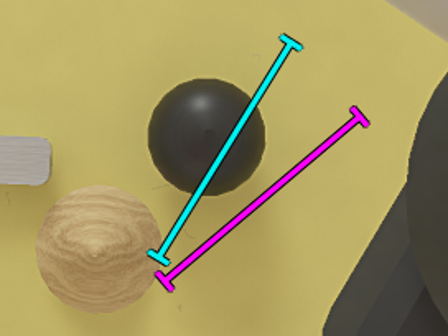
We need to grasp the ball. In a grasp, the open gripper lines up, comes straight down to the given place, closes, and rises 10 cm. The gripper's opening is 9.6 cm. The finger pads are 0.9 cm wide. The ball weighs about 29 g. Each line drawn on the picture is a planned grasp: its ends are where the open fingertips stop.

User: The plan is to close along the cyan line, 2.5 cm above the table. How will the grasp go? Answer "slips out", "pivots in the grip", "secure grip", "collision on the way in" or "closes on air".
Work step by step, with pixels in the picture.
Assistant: Open fingertips: [158, 257] and [290, 42]
Way in: clear.
The fingers overlap it by 2.0 cm from their tips.
Width at the pads: 4.3 cm
Once gripped, the pads press on it about 15° from head-on.
Weight: about 29 g
Center of mass: [206, 136], 0.8 cm horizontally from the middle of where it's gripped
The pads can hold that.
Answer: secure grip
